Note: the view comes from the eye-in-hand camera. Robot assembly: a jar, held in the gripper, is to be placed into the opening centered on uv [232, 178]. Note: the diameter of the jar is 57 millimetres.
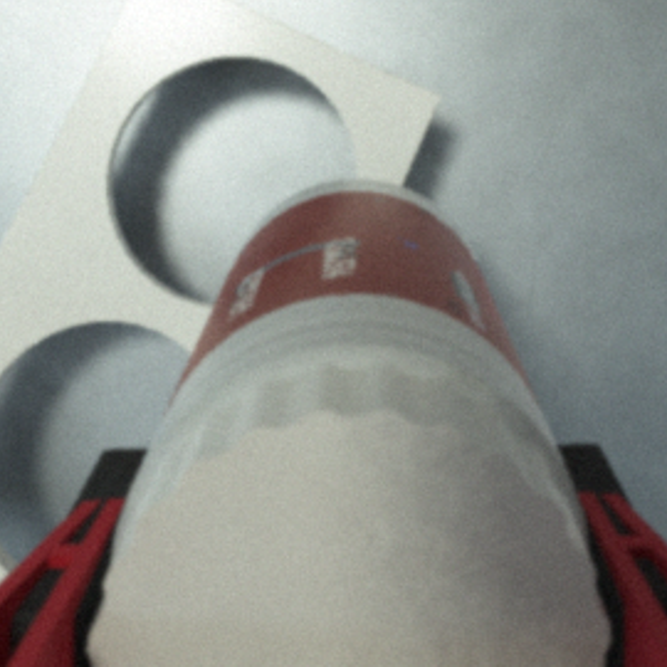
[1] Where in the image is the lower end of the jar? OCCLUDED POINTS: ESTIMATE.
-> (355, 303)
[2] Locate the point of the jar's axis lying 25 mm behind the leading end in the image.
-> (355, 346)
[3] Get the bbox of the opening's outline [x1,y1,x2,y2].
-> [106, 55, 357, 308]
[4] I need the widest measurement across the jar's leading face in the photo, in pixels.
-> 239
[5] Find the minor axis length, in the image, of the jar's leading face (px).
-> 233
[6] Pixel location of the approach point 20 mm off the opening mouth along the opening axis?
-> (222, 179)
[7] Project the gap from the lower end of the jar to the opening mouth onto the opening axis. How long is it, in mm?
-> Can't tell exactly from nearly end-on: roughly 17 to 42 mm. A side view would settle it.
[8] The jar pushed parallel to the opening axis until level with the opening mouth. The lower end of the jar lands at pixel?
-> (355, 291)
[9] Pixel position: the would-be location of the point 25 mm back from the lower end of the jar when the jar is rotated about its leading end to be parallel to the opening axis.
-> (356, 321)
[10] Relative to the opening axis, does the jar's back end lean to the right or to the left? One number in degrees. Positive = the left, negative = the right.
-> 0
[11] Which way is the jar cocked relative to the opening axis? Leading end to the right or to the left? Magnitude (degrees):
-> 0°
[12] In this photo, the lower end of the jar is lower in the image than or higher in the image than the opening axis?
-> Lower
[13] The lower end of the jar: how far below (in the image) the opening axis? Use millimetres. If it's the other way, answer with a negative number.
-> 27.2
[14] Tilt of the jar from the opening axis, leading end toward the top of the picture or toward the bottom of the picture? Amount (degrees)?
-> 11° up
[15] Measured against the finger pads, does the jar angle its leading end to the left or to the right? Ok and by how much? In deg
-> 0°
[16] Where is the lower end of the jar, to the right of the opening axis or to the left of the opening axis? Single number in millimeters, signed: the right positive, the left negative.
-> 30.6
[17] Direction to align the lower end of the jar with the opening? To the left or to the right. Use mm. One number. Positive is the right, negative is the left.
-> -30.6
